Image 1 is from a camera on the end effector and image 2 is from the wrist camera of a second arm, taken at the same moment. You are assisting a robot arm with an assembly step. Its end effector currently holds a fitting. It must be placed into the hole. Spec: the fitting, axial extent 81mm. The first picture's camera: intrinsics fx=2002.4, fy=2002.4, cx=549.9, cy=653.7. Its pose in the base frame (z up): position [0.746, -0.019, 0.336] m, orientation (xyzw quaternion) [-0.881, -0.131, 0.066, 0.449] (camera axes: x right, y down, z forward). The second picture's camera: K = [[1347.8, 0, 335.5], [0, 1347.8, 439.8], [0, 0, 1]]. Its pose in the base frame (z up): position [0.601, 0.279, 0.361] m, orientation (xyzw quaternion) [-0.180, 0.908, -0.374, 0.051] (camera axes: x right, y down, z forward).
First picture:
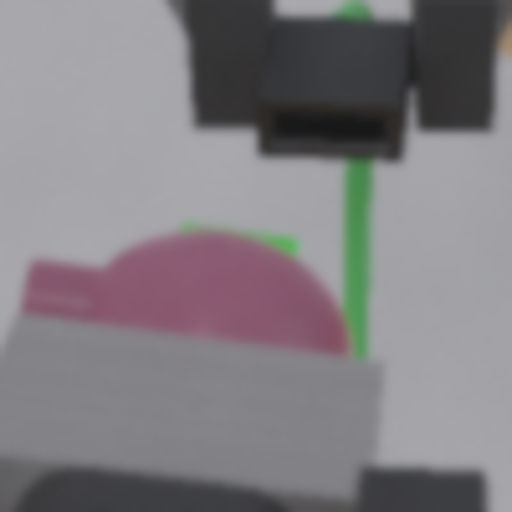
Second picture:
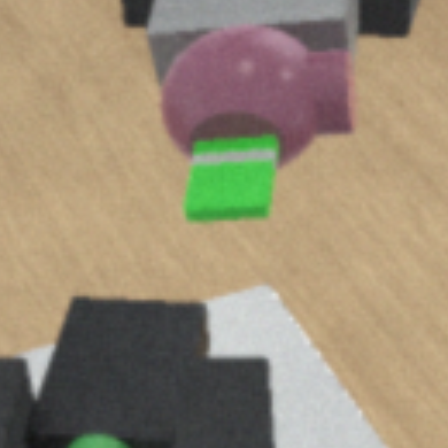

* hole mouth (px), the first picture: (329,131)
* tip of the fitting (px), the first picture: (240,240)
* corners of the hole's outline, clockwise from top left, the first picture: (272,115), (386,120), (386,147), (273,142)
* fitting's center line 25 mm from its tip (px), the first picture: (212,345)
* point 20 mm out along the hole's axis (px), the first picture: (313,214)
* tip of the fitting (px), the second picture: (226,214)
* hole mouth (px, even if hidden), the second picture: (142,321)
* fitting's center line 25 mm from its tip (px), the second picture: (243,103)
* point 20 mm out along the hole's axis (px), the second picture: (169,225)
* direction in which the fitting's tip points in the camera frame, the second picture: [-0.05, 0.75, -0.66]
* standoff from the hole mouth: 24.5 mm
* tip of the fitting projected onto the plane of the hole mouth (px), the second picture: (198,329)
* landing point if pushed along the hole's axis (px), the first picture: (267,136)

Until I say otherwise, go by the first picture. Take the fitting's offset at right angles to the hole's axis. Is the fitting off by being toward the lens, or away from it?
Away from the lens, 2.4 mm.

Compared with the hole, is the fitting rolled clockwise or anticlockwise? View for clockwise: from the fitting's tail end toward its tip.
clockwise

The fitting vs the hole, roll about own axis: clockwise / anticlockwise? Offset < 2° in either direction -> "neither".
clockwise

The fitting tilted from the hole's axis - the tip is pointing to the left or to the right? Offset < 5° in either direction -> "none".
none

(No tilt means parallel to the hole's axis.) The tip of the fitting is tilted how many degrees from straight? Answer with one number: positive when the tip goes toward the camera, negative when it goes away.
-6°

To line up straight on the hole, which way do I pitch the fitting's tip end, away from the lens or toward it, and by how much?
Toward the lens, 6°
